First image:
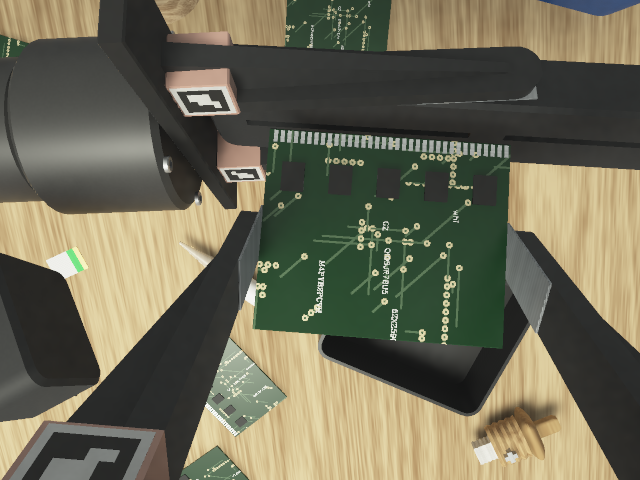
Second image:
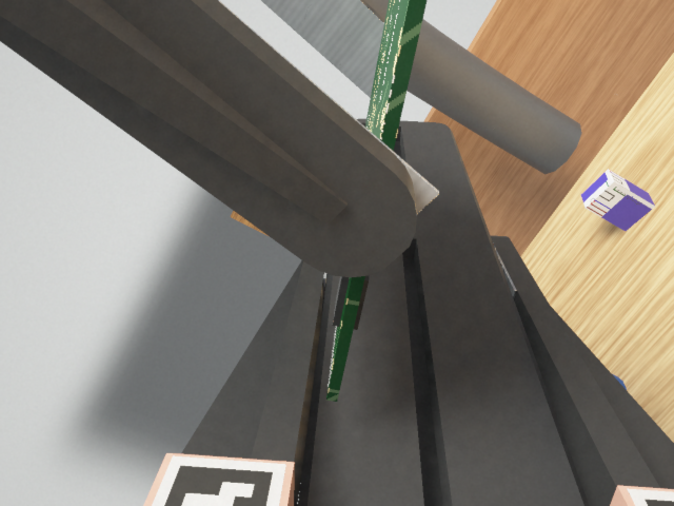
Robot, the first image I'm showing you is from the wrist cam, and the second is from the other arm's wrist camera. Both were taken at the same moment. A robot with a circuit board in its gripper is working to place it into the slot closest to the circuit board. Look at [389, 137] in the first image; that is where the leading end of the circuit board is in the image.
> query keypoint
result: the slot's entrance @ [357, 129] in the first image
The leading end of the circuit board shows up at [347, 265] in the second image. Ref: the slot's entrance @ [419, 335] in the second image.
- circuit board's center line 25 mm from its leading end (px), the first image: [384, 220]
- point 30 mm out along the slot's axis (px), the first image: [351, 216]
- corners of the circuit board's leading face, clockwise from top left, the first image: [274, 128], [505, 144], [504, 145], [275, 130]
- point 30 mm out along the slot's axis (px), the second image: [441, 194]
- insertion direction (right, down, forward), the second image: [-0.03, 0.85, 0.53]
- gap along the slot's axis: 8.8 mm
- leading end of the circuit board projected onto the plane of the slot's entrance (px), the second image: [345, 300]
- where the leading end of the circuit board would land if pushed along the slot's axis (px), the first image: [390, 109]
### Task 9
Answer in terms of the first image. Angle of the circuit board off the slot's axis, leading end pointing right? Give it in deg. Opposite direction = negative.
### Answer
0.5
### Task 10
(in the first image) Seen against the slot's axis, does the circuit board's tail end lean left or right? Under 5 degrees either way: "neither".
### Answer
neither
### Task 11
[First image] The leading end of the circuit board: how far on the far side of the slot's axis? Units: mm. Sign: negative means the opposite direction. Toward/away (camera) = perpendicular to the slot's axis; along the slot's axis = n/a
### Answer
-14.2
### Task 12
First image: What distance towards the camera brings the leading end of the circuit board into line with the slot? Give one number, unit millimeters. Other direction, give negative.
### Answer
-14.2
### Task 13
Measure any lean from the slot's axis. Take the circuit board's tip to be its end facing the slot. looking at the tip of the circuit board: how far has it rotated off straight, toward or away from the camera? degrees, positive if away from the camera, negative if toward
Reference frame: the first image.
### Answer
-6.8°
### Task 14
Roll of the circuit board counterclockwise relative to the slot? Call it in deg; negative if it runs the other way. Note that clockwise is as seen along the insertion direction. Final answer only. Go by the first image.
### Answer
-1.3
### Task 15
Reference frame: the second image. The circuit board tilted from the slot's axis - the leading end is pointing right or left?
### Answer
left
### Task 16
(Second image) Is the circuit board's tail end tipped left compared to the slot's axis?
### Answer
no
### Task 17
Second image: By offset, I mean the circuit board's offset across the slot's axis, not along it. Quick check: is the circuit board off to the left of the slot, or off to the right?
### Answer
It's off to the left.
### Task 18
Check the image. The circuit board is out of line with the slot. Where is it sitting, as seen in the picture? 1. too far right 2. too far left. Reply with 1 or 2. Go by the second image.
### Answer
2
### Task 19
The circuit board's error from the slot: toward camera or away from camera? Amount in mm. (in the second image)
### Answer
Away from camera, 8.4 mm.
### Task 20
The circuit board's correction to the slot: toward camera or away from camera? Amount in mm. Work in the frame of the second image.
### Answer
Toward camera, 8.4 mm.
